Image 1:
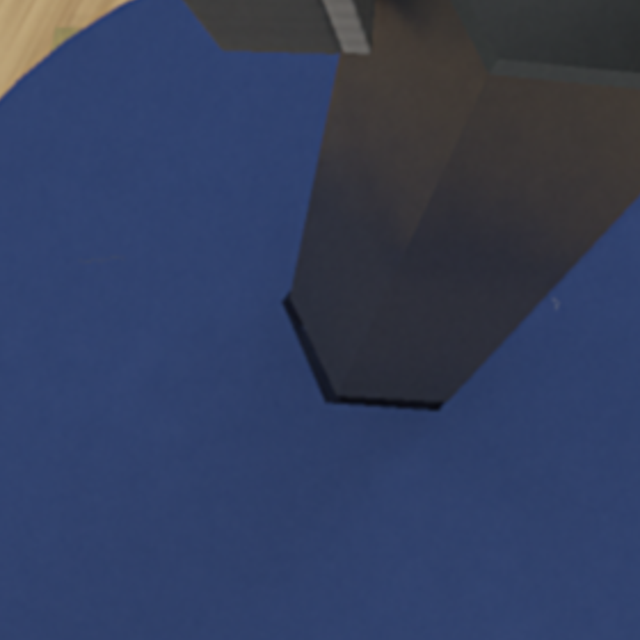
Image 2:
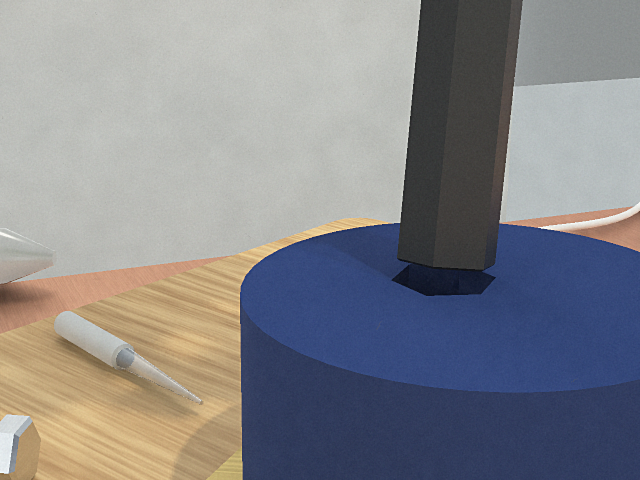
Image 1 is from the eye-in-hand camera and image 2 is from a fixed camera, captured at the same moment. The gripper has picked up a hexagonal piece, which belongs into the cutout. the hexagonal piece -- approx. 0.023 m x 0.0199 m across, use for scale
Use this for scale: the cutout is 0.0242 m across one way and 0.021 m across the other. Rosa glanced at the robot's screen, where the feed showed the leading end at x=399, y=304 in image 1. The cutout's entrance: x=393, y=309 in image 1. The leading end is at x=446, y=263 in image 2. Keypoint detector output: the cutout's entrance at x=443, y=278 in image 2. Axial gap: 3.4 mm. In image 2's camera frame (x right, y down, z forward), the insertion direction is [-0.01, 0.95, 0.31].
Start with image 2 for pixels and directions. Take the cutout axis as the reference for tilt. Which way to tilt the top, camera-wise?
Toward the camera.
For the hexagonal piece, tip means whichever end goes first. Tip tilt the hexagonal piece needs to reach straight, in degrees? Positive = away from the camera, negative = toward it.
+11.0°
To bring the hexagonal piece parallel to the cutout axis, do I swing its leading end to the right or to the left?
right
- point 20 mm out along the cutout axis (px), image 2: x=447, y=193
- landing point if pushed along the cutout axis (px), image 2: x=445, y=277
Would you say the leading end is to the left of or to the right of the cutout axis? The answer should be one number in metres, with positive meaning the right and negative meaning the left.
+0.0004
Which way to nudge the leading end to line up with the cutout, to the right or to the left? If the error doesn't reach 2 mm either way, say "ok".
ok
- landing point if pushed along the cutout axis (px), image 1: x=402, y=311
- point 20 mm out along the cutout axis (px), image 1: x=371, y=268
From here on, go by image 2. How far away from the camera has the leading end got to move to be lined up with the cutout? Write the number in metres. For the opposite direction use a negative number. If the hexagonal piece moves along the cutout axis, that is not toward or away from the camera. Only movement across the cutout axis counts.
-0.0009
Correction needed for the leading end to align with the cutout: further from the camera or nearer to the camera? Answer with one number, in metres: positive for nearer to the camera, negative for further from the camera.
+0.0009
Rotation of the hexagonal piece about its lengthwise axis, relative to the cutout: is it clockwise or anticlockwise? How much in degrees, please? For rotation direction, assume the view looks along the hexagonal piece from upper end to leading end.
2.3° anticlockwise
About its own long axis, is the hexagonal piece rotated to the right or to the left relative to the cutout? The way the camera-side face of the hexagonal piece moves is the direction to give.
right
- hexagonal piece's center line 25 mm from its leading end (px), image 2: x=457, y=153
